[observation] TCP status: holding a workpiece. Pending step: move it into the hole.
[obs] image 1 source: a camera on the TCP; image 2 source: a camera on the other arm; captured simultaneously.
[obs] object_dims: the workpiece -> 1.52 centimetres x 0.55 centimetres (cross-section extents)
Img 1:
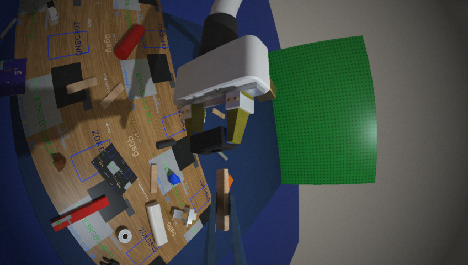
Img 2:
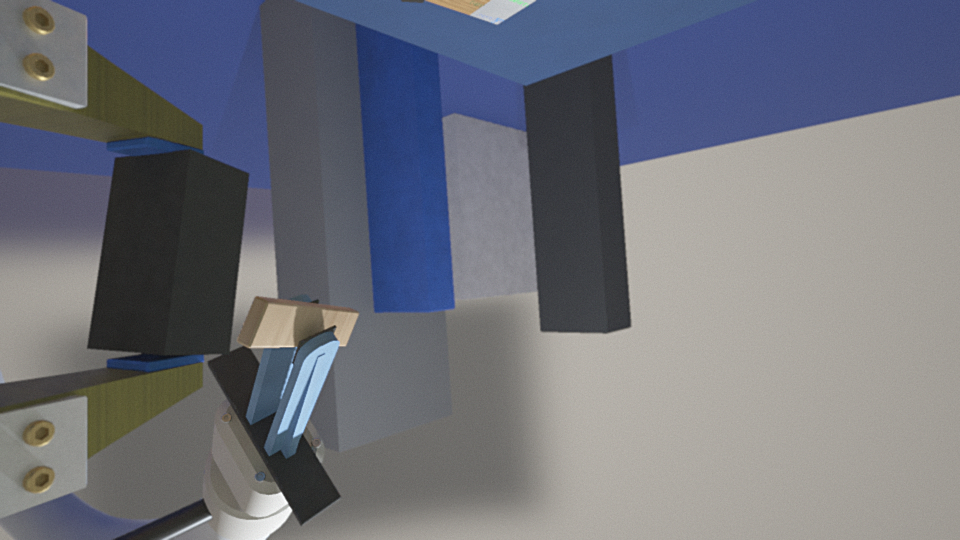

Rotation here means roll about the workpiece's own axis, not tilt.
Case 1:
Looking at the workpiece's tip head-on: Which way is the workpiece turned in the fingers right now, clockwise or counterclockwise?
Counterclockwise
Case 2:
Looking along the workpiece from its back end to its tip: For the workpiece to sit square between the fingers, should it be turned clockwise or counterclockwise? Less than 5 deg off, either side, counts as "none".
Counterclockwise
